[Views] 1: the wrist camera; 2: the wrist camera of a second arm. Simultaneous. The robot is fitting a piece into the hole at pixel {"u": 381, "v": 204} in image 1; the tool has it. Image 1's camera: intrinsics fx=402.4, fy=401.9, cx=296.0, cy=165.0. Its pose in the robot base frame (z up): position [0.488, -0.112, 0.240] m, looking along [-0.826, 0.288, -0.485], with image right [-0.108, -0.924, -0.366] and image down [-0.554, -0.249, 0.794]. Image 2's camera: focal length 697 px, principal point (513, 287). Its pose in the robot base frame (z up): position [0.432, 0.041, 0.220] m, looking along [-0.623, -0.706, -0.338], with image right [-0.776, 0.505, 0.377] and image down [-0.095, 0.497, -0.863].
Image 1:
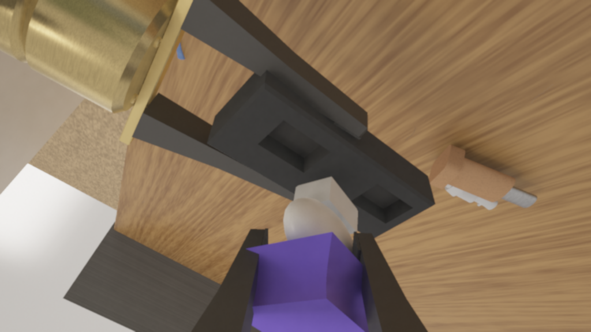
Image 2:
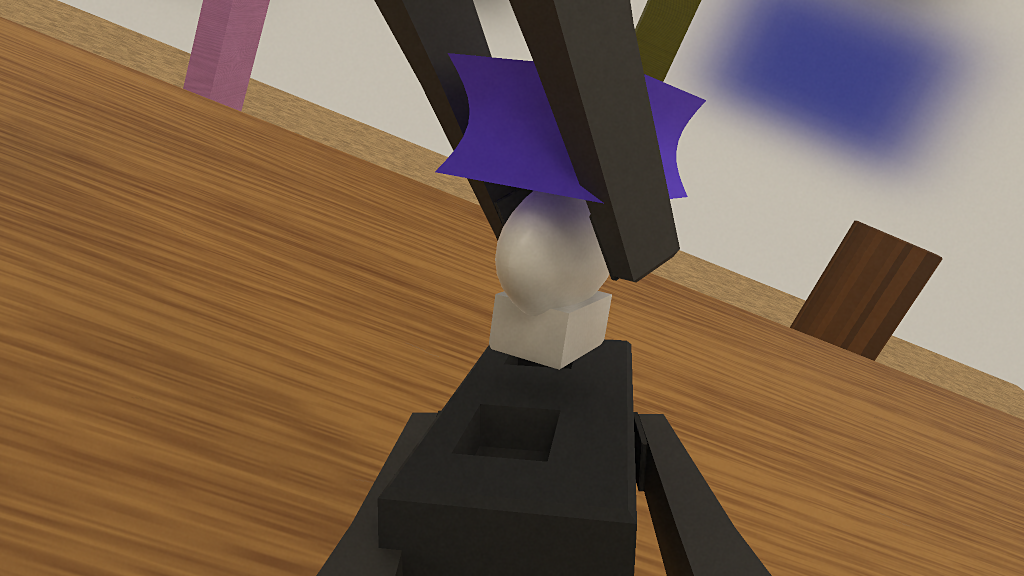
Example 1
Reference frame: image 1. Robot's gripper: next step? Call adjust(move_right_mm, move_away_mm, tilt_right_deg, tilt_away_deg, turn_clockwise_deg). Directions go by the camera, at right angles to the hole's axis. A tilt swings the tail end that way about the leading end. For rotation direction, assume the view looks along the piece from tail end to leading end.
adjust(27.5, 24.1, 6, -3, -19)

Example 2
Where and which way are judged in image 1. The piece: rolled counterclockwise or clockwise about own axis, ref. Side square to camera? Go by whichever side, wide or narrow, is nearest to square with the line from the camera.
Counterclockwise

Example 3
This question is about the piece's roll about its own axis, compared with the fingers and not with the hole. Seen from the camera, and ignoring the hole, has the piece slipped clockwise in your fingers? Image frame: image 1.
No

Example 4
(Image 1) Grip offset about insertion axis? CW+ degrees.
-32°
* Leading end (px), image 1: (327, 197)
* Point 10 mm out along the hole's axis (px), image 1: (383, 219)
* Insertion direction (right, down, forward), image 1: [0.04, -0.71, 0.71]
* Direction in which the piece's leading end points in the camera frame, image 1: [0.13, -0.75, 0.64]
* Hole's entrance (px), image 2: (542, 352)
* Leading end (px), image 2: (548, 346)
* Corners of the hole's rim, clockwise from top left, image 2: (518, 338), (577, 342), (571, 368), (503, 364)
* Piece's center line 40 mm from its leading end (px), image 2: (572, 191)
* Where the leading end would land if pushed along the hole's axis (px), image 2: (547, 392)
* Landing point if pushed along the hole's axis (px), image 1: (327, 179)
